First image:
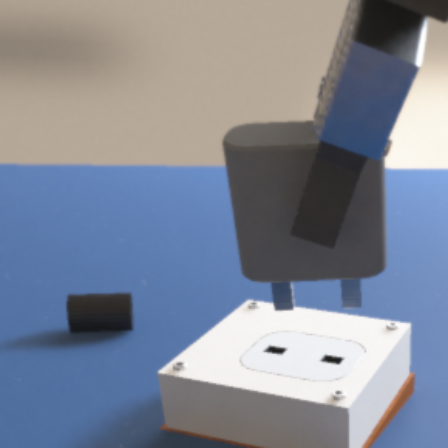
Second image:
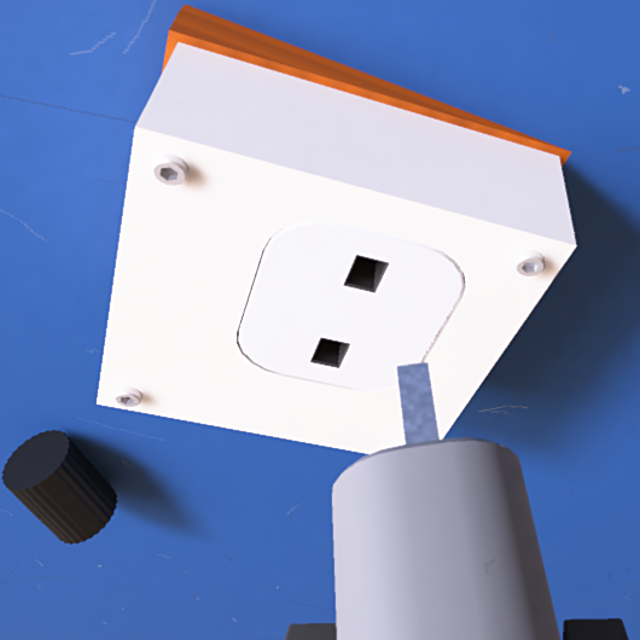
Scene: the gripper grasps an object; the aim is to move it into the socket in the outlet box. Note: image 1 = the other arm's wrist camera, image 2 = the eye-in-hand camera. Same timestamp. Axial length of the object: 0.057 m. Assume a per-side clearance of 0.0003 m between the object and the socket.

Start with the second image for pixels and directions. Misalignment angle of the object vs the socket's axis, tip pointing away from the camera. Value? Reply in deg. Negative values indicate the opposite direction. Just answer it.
-0.9
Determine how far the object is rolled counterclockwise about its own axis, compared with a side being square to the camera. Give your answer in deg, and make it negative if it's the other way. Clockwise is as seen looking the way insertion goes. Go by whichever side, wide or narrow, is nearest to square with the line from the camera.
-1.6
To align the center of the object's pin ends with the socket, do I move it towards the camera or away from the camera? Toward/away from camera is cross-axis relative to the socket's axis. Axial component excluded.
Away
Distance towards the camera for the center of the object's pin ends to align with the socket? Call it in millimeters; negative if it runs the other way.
-8.0
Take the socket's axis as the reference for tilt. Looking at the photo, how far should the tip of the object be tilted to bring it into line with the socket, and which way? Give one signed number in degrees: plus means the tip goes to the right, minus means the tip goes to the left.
8.0°
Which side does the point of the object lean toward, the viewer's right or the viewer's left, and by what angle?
The viewer's left, 8.0°
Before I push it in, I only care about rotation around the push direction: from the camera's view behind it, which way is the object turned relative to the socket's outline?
Counterclockwise
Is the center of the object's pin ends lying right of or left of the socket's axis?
Right
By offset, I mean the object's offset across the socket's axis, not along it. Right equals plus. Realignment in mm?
-11.6 mm
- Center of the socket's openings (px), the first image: (303, 354)
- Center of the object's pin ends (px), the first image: (318, 306)
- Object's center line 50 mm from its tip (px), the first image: (305, 157)
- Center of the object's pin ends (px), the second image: (416, 419)
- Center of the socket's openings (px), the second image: (347, 315)
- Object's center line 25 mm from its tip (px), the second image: (441, 616)
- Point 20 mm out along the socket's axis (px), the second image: (334, 422)
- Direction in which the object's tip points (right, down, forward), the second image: [-0.15, -0.67, 0.73]
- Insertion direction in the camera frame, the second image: [-0.01, -0.65, 0.76]
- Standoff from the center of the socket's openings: 23.8 mm
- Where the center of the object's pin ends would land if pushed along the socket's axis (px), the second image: (419, 288)
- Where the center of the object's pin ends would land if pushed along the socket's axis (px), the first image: (320, 371)
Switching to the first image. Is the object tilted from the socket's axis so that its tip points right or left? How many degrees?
Right, 2.3°
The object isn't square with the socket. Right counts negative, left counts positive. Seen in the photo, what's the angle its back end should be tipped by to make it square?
-2.3°
